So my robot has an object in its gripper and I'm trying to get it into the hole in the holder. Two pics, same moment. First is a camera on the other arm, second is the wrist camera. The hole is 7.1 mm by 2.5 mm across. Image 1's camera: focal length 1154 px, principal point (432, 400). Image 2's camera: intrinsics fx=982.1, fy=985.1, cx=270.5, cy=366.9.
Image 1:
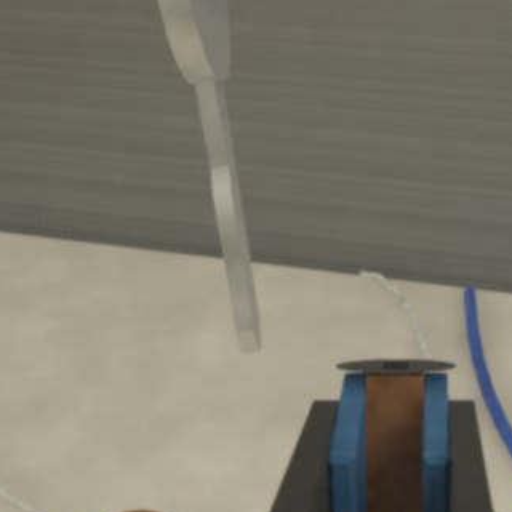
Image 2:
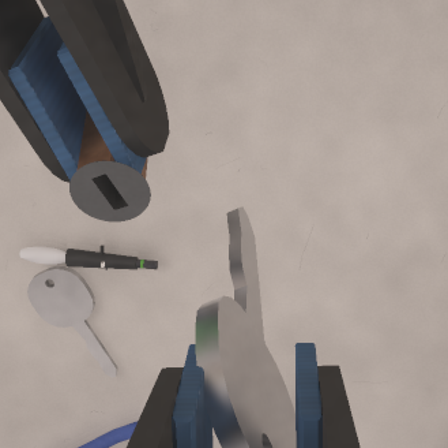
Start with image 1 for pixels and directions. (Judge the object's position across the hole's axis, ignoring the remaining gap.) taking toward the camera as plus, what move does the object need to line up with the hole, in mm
+13.2 mm
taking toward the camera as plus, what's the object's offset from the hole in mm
-13.2 mm
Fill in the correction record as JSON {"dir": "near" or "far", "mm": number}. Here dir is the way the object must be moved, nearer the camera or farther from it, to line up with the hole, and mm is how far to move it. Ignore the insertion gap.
{"dir": "near", "mm": 13.2}
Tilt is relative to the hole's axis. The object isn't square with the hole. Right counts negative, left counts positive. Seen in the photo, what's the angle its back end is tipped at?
7°
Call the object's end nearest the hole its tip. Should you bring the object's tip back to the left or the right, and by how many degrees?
The left, 7°
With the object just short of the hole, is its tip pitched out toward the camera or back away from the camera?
Back away from the camera
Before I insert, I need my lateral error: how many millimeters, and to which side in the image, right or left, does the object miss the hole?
15.6 mm, left
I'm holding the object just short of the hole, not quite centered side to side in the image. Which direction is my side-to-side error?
Leftward.
